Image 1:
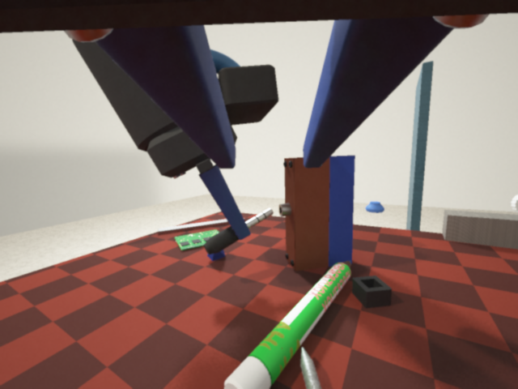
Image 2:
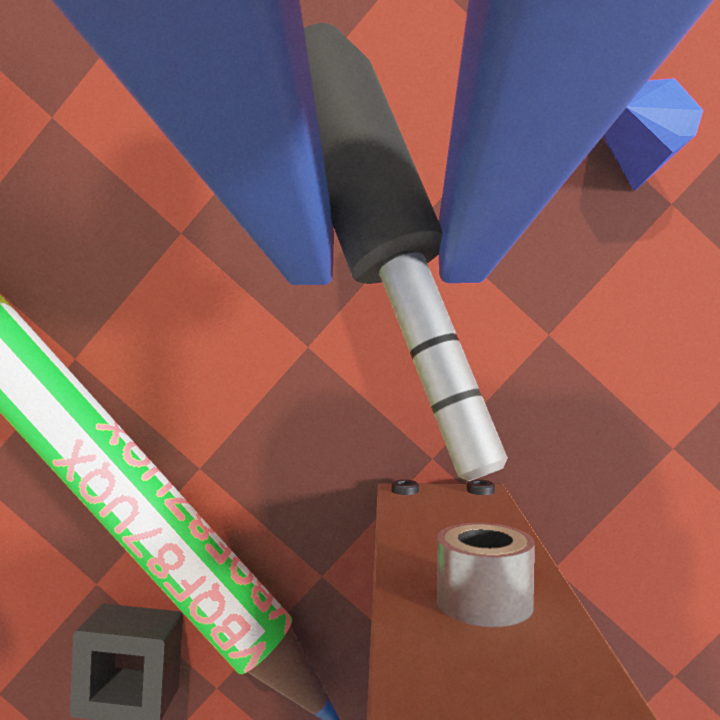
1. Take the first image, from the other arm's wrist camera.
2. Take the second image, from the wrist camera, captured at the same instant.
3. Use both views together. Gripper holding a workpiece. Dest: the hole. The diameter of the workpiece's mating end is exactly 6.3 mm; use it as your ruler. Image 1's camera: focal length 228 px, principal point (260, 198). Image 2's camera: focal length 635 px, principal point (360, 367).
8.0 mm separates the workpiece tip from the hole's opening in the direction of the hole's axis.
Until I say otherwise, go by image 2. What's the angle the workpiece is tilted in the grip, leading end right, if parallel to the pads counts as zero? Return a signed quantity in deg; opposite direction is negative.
20

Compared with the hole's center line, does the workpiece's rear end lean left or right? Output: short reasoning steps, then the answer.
Leading end at (485, 474)
50 mm back along its center line: (349, 134)
If it were straight, that would be at (489, 42)
The difference has a component of 150.7 px left
At about 7.89 px/mm, that's 150.7 / 7.89 = 19.1 mm
Its rear end leans asin(19.1 / 50) = 22° that way, so its leading end points right
Answer: Left

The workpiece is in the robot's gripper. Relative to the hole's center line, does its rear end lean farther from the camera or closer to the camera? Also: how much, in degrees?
16° farther
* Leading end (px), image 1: (271, 211)
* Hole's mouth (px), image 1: (280, 210)
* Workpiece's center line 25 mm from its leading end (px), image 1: (249, 224)
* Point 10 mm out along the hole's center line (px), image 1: (269, 211)
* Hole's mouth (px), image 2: (485, 538)
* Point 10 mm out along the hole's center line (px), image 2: (485, 458)
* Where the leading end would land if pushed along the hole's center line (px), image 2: (485, 538)
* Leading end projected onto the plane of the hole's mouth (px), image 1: (280, 210)

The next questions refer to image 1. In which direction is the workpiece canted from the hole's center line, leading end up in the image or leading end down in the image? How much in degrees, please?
23° up

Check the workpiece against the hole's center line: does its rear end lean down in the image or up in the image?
Down
